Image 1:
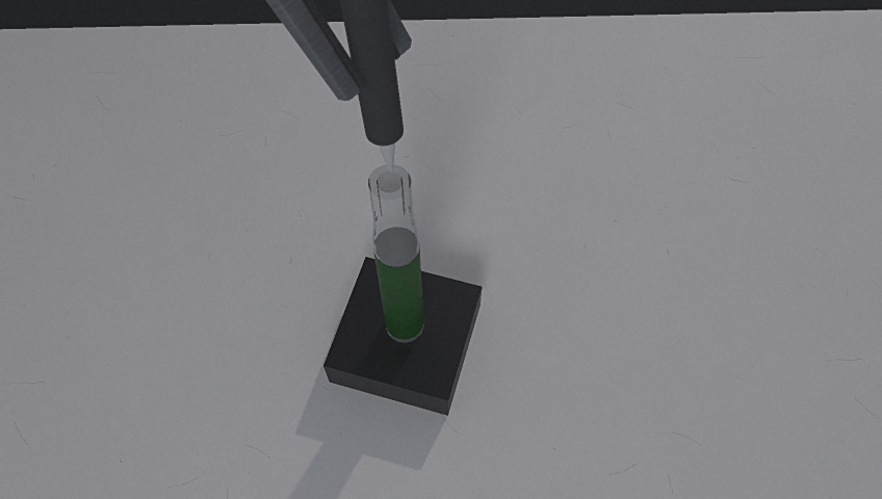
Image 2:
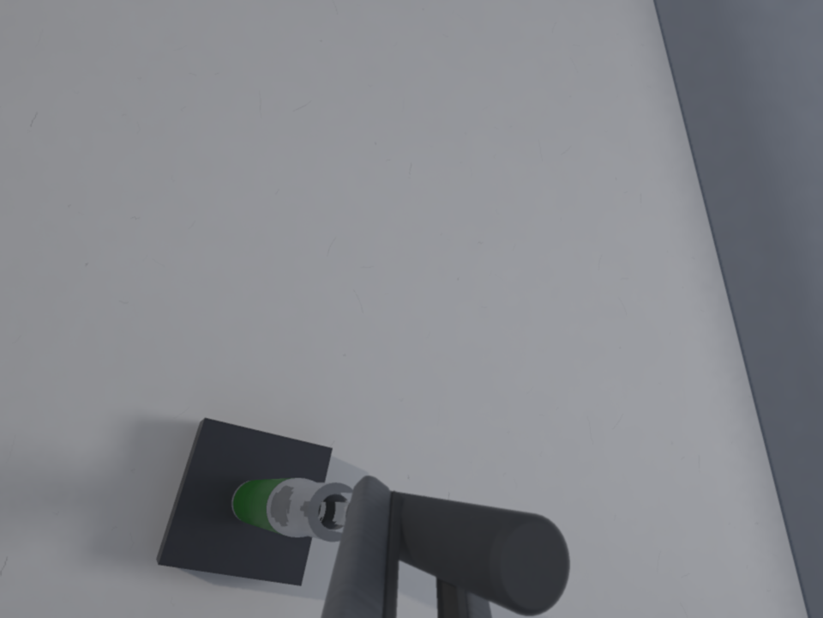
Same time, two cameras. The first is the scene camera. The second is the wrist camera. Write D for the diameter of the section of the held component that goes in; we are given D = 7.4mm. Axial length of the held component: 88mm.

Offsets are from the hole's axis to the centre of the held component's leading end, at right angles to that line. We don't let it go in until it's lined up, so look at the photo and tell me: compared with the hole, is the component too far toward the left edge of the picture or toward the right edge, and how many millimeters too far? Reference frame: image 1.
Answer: Toward the right edge, 0.9 mm
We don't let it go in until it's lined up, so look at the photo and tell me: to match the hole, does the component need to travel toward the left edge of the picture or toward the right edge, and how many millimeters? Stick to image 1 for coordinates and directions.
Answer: Toward the left edge, 0.9 mm
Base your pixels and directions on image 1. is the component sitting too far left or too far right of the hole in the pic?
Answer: too far right
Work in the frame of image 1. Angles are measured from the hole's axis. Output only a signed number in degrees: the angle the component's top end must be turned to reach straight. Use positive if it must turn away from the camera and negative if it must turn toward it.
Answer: -2.8
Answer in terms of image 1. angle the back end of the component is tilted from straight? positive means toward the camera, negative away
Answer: -2.8°
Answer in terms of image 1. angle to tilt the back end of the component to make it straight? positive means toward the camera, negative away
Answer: +2.8°
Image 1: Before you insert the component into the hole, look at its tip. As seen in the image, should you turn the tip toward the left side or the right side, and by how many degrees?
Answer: The left side, 2.1 degrees
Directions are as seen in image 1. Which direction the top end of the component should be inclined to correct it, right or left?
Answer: It should be inclined to the right.
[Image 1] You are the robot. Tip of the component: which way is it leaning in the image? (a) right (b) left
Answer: a
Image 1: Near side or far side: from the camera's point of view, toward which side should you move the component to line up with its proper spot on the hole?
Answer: Far side
